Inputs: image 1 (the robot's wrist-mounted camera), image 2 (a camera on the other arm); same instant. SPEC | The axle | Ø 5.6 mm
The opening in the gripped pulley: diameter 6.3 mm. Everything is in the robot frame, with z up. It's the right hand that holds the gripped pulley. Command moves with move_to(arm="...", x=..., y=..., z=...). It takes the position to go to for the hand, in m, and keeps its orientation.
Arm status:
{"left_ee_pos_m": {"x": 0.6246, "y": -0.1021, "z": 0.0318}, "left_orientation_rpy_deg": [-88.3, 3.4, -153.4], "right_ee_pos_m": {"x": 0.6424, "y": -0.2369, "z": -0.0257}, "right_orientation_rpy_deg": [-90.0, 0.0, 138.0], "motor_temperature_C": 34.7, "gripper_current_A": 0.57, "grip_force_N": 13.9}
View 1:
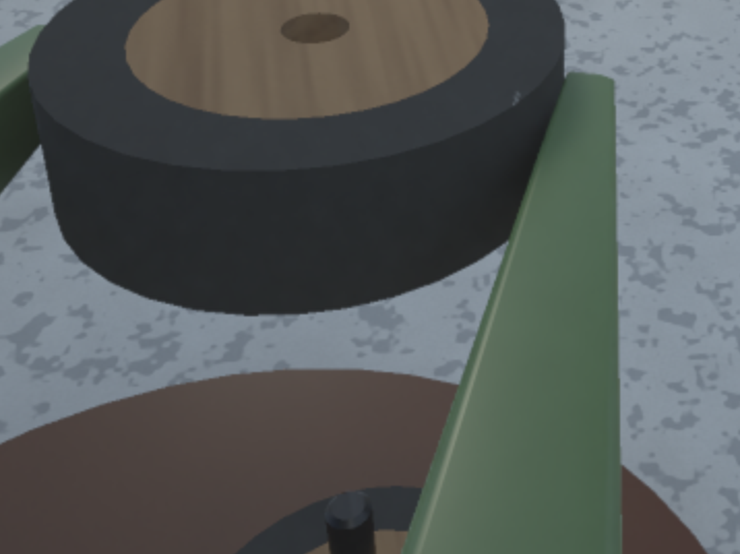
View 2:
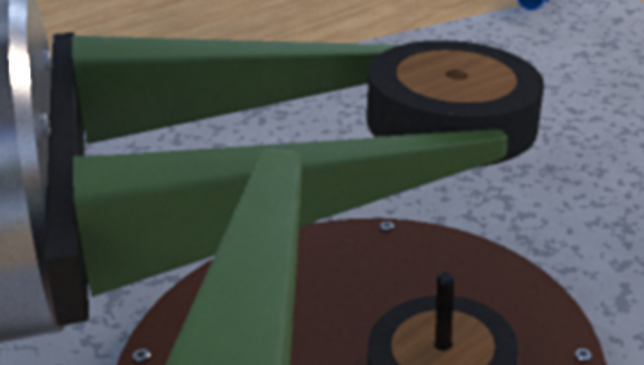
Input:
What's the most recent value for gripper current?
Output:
0.57 A
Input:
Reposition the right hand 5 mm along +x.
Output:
move_to(arm="right", x=0.6474, y=-0.2369, z=-0.0257)
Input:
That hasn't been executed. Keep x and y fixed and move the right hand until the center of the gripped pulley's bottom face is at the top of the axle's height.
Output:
move_to(arm="right", x=0.6424, y=-0.2369, z=-0.0797)
